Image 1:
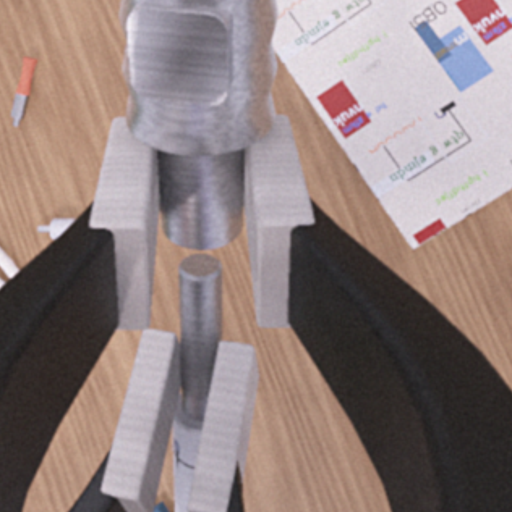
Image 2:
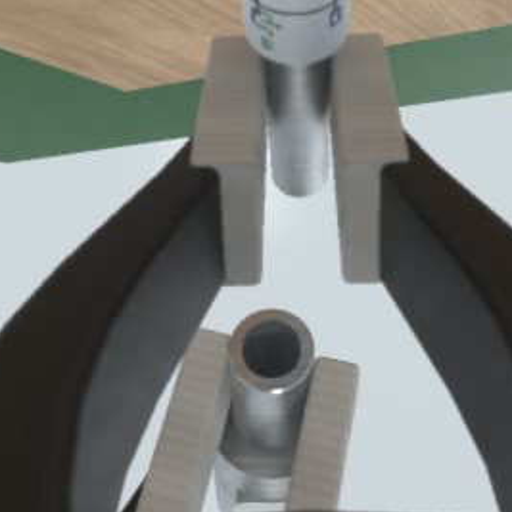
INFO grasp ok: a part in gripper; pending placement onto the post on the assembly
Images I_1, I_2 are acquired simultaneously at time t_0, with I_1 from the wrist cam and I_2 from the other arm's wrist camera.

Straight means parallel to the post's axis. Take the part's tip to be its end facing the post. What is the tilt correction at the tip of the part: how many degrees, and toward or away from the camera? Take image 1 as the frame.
6° toward the camera

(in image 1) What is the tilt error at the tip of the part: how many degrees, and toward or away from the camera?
6° away from the camera

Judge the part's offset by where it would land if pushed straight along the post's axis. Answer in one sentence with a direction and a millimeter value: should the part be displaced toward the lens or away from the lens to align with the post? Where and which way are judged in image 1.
It should be displaced 22.0 mm away from the lens.

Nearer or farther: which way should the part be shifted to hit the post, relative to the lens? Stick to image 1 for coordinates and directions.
Farther

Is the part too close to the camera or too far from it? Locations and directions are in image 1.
Too close
